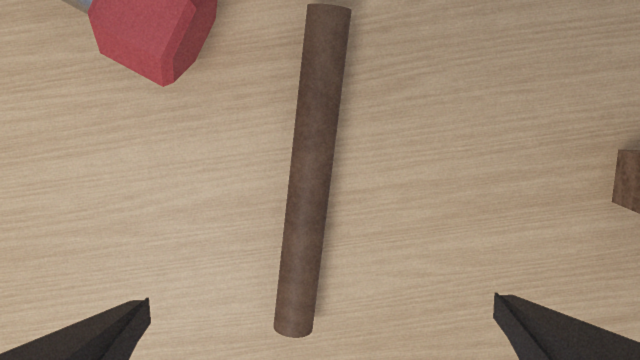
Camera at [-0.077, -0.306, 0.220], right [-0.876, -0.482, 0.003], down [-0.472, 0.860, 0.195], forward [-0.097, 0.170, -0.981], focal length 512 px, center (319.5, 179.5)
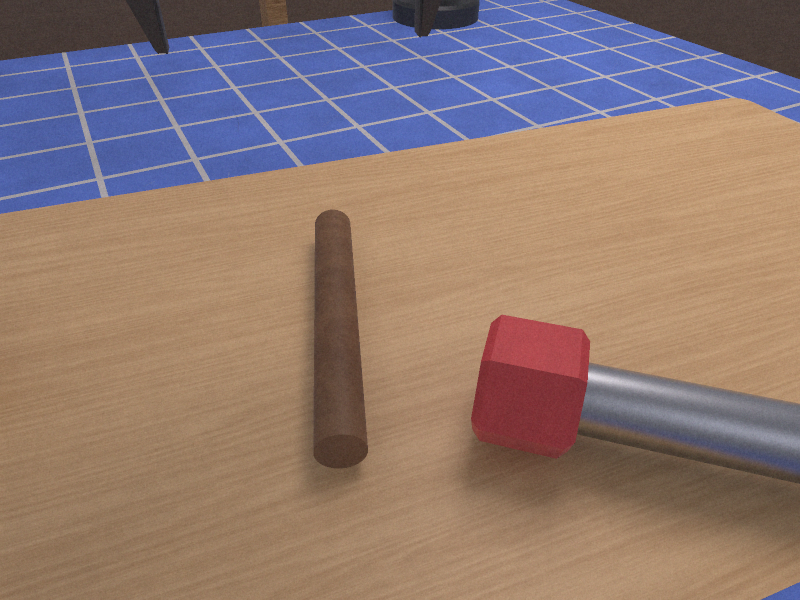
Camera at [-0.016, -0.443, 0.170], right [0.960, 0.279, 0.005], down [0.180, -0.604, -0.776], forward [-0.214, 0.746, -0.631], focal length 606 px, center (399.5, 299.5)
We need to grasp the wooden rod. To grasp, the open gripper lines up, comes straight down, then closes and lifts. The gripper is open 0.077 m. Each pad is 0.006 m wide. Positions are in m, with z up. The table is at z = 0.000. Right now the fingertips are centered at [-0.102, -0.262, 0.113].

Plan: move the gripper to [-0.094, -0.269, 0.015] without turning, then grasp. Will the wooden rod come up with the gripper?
No.

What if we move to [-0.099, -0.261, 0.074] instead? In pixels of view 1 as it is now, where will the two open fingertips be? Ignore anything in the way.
[180, 251] and [437, 247]

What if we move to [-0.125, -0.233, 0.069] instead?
[219, 355] and [457, 352]

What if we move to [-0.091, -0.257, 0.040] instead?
[181, 218] and [392, 215]

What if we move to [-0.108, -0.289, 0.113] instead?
[227, 221] and [583, 216]

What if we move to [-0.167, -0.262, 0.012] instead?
[362, 272] and [541, 270]

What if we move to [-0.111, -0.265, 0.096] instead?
[208, 289] and [505, 285]
